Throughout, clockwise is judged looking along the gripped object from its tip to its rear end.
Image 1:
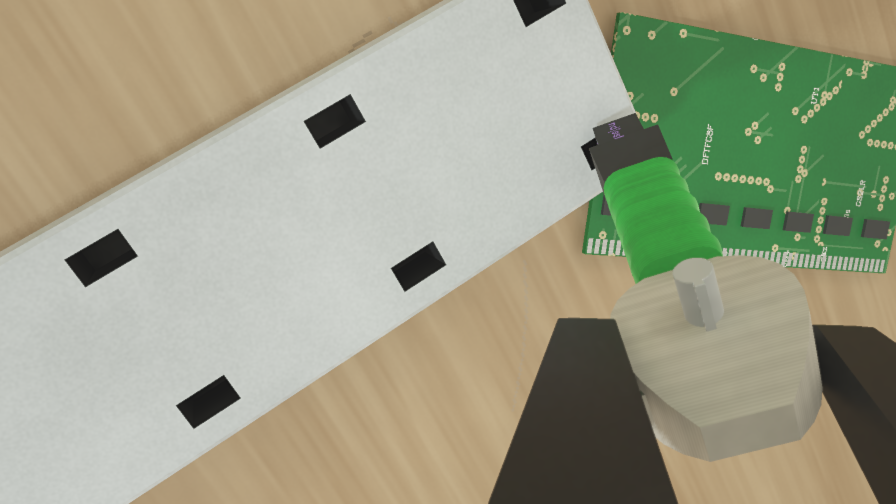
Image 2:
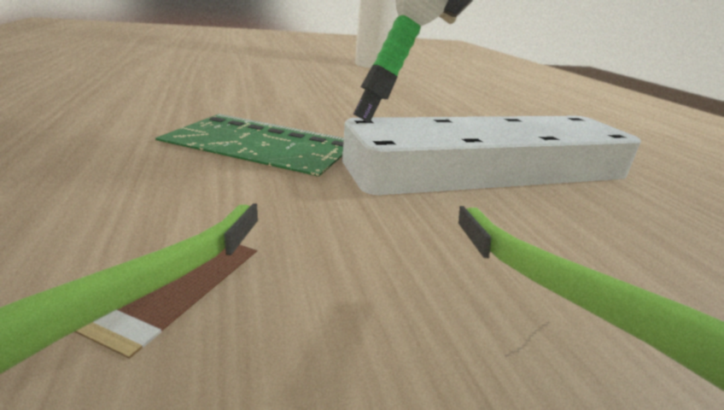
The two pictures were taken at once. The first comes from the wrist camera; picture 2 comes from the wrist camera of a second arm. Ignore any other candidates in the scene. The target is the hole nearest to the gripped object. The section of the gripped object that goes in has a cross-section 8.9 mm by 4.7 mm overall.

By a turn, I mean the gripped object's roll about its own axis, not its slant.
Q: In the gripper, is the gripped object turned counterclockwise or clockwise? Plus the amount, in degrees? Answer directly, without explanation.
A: 24° clockwise
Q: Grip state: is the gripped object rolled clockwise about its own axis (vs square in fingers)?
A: Yes
